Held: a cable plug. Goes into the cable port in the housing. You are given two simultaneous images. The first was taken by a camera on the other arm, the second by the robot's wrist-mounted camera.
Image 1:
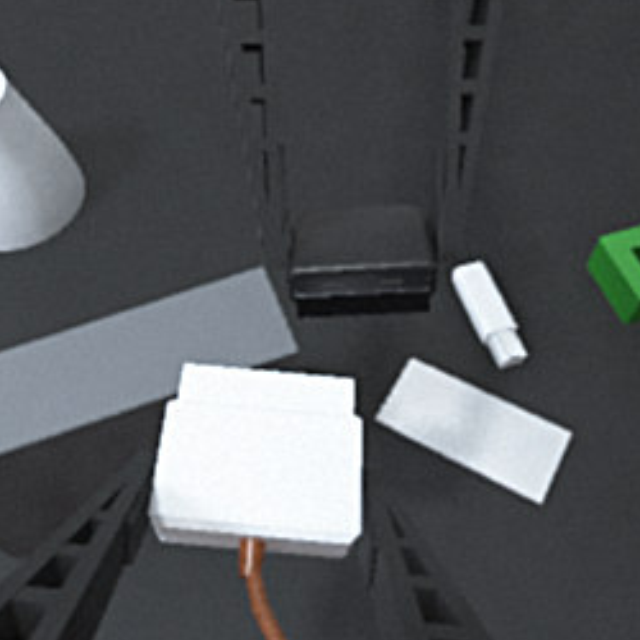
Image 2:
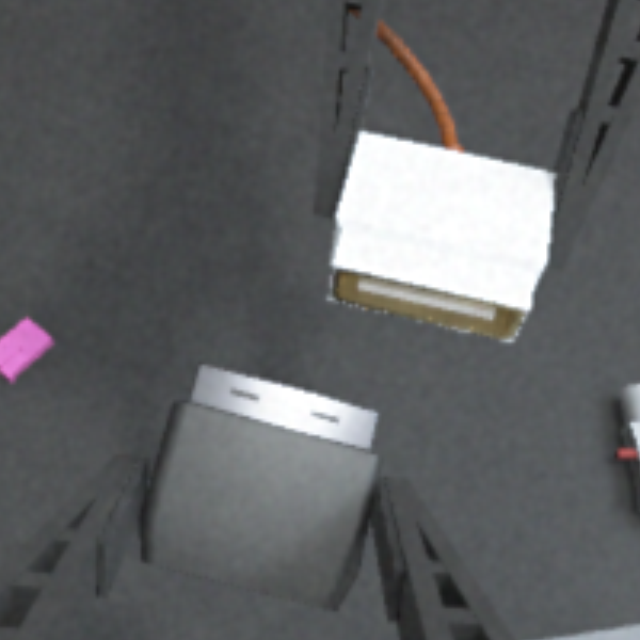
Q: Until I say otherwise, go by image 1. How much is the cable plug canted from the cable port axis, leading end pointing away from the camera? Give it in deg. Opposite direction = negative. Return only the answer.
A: -14.3

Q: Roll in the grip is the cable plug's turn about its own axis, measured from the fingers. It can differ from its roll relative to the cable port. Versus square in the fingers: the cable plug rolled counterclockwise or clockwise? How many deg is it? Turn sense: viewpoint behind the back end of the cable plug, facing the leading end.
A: clockwise, 7.9 degrees

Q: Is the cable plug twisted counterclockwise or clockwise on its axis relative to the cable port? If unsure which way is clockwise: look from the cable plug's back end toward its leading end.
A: clockwise

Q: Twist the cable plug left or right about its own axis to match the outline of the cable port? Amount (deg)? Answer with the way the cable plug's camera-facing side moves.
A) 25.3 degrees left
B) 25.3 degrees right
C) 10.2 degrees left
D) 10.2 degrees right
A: D

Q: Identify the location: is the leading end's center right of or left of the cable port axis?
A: right

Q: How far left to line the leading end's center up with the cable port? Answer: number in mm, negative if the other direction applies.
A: 19

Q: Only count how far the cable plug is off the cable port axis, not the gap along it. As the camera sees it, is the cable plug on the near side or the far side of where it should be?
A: the far side

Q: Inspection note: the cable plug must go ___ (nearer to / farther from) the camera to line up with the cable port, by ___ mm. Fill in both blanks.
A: Nearer to, 2 mm

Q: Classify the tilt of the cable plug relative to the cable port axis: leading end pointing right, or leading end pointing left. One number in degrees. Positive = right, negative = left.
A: 1.5

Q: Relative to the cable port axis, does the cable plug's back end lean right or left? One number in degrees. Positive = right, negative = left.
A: -1.5
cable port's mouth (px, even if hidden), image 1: (268, 384)
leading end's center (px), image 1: (362, 304)
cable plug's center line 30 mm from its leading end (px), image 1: (358, 225)
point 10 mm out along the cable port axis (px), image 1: (272, 342)
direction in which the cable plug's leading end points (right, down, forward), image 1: [-0.05, 0.70, -0.71]
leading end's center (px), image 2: (286, 391)
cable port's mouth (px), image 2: (424, 304)
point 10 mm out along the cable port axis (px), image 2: (415, 352)
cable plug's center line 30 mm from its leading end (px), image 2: (240, 578)
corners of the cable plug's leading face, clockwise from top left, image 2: (198, 361), (379, 411), (368, 419), (196, 371)
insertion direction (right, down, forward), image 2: [0.24, -0.81, 0.53]
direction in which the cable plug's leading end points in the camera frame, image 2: [0.23, -0.92, 0.31]
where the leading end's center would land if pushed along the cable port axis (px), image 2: (317, 282)
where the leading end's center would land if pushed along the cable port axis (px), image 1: (360, 395)

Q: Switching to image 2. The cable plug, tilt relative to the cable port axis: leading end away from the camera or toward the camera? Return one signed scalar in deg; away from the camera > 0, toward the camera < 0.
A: -14.3
